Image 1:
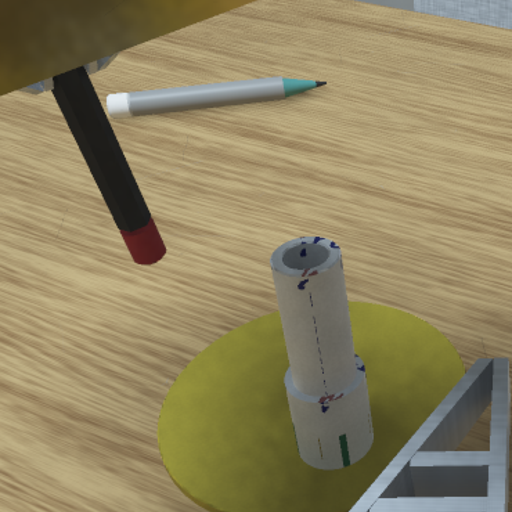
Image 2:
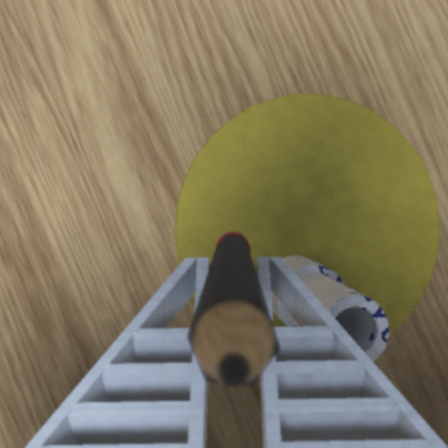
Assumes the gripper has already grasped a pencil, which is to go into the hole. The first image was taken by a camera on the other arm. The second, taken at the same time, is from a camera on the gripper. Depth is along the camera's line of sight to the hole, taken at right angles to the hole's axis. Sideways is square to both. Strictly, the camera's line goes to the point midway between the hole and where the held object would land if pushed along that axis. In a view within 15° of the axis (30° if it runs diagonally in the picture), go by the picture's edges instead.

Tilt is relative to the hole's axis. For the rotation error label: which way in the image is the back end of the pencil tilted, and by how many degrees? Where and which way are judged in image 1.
Left, 6.9°

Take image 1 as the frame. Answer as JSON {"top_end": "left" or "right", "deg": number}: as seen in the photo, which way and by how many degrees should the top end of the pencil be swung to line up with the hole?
{"top_end": "right", "deg": 6.9}

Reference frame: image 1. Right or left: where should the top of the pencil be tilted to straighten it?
right

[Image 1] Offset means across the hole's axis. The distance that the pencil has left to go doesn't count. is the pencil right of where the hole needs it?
no

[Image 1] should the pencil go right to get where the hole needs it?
yes

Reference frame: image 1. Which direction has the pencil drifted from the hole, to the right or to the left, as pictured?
It has drifted to the left.
